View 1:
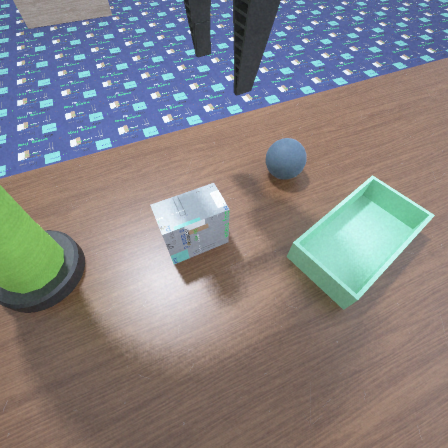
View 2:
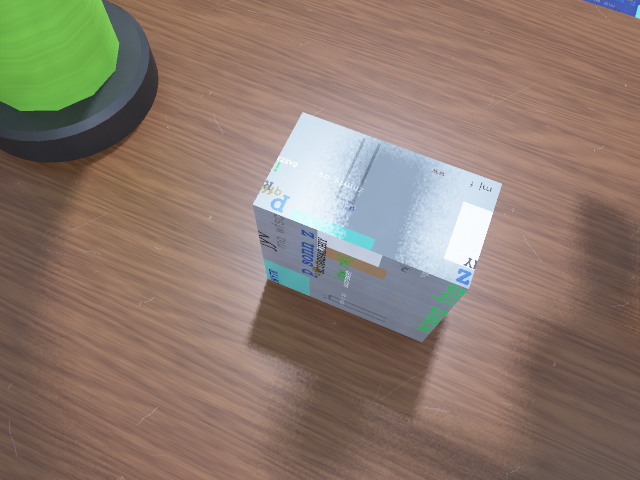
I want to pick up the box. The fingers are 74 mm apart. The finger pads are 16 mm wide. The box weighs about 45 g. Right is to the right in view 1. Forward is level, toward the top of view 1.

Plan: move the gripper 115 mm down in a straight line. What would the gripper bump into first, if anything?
Nothing
